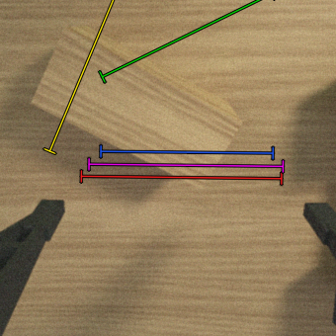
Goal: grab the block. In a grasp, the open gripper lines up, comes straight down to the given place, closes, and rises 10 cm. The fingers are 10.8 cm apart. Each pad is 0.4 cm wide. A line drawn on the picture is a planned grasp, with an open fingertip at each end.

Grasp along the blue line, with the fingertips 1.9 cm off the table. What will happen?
It slips out as the fingers close.
